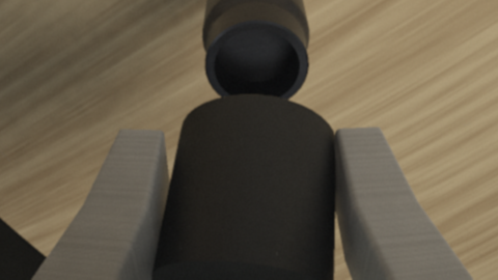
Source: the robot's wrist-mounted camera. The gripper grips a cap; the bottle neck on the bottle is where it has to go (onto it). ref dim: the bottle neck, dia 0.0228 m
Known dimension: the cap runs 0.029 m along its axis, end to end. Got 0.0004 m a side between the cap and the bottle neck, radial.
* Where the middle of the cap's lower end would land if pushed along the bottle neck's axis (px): (255, 68)
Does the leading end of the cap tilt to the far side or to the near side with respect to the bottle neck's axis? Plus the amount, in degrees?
18 degrees to the near side
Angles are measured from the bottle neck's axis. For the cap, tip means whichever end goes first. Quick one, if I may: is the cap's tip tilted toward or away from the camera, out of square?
Toward
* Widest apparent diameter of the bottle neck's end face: 100 px
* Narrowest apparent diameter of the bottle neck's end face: 85 px
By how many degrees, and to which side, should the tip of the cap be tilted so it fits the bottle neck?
6° to the left
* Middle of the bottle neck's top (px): (256, 67)
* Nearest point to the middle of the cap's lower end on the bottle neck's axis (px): (259, 139)
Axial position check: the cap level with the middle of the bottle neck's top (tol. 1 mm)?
No
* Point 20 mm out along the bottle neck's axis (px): (258, 123)
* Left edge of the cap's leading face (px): (181, 134)
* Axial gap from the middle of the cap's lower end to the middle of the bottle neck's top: 25.0 mm
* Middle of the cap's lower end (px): (258, 140)
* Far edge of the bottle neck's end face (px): (258, 108)
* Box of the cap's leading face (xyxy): [181, 93, 335, 177]
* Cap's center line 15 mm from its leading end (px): (250, 215)
